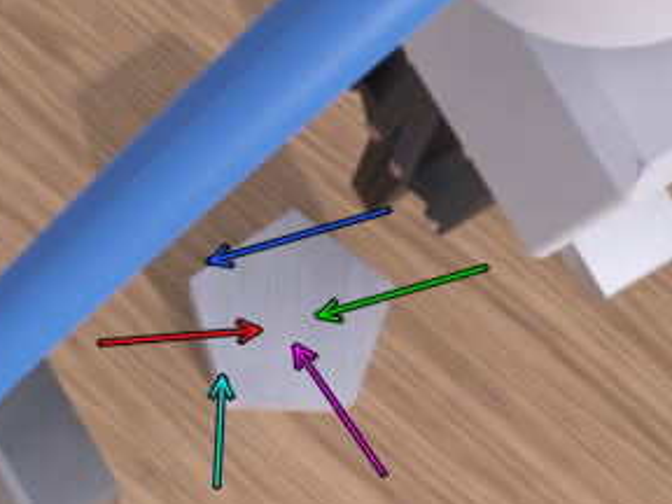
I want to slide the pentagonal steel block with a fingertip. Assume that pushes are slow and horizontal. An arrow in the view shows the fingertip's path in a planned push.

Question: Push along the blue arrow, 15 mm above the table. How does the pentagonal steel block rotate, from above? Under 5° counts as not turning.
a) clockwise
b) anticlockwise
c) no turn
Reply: b

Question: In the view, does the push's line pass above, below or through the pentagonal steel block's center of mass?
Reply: Above it

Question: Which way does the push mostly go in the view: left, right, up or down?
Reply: left
